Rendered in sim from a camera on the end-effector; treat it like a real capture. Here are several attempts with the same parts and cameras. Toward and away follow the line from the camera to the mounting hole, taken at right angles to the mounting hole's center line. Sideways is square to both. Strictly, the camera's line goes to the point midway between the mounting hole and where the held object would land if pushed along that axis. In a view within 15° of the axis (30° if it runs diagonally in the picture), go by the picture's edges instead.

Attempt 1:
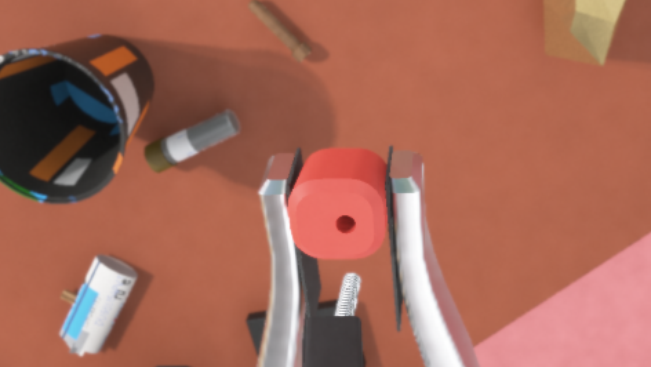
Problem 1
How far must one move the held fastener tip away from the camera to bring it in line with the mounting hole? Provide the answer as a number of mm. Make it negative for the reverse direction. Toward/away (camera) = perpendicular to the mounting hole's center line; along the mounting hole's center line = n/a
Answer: -1
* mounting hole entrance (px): [345, 224]

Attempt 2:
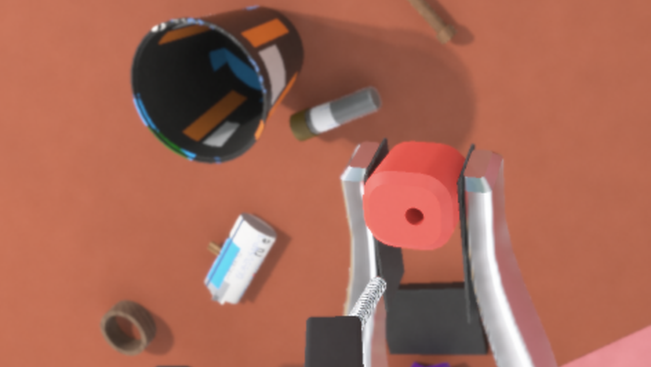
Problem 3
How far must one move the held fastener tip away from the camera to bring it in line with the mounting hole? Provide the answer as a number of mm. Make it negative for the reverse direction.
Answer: 1
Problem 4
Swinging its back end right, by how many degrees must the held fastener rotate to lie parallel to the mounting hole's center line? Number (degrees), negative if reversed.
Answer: 0
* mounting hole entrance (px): [414, 216]

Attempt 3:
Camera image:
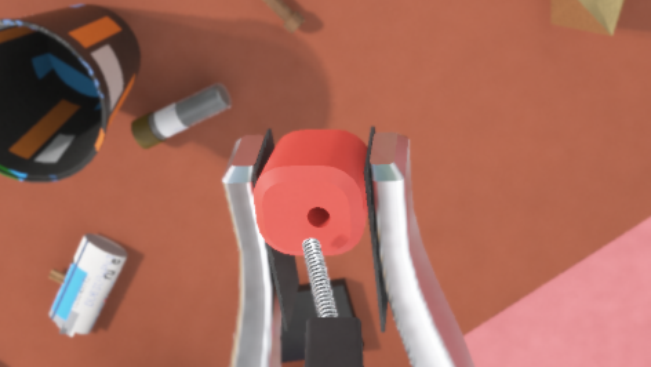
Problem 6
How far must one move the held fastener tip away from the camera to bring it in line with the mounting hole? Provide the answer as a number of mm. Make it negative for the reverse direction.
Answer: -4
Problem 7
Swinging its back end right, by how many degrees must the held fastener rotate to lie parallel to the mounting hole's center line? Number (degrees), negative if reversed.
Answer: -24
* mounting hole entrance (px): [318, 217]

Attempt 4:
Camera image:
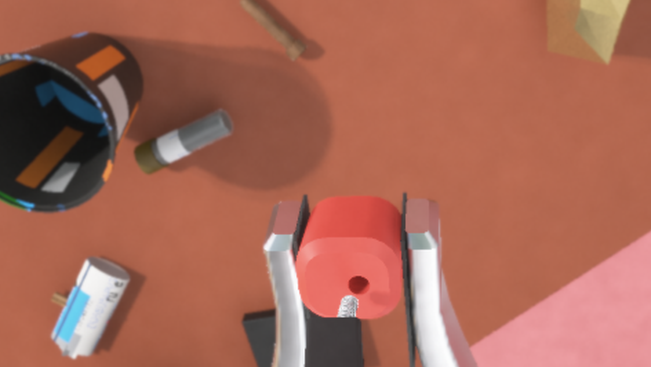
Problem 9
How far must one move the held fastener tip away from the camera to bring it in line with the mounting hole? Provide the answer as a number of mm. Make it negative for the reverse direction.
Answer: -2
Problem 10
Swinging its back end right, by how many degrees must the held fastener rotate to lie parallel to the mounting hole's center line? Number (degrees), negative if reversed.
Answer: 2
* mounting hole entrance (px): [358, 285]

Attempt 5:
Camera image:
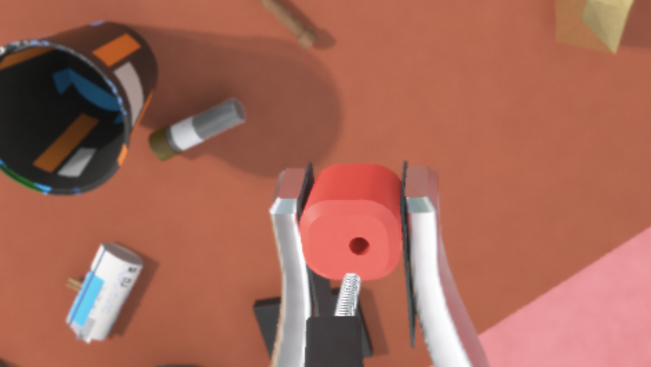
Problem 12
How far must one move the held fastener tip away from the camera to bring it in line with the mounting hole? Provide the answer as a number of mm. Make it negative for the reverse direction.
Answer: 0
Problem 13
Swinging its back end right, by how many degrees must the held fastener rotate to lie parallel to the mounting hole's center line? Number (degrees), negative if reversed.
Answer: 0
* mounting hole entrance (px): [359, 246]

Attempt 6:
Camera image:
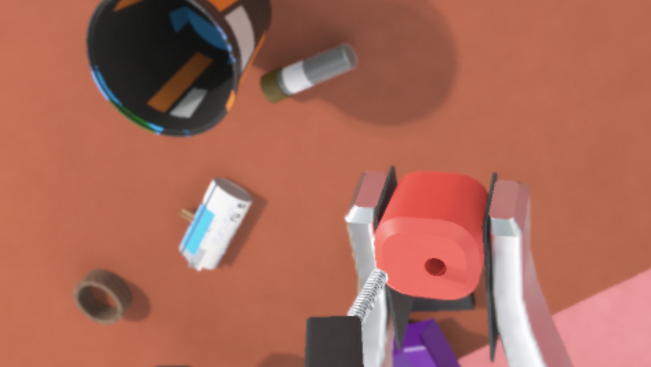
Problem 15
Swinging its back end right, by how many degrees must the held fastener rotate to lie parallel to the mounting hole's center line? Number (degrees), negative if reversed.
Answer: 4
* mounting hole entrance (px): [435, 267]

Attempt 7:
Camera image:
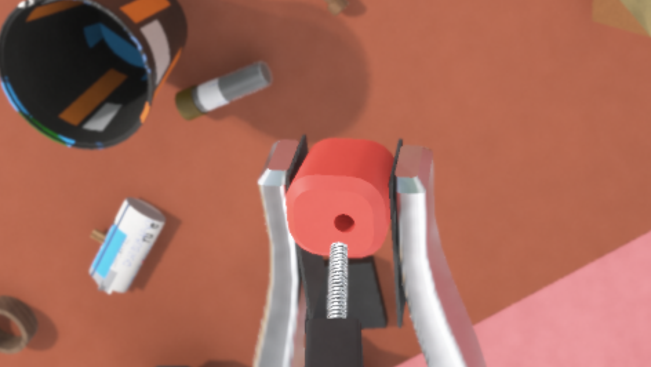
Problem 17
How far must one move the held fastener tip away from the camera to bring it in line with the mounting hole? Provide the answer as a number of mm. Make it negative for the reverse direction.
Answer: 2
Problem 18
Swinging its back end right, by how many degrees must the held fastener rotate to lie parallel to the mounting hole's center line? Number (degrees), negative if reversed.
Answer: -14
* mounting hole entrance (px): [344, 223]
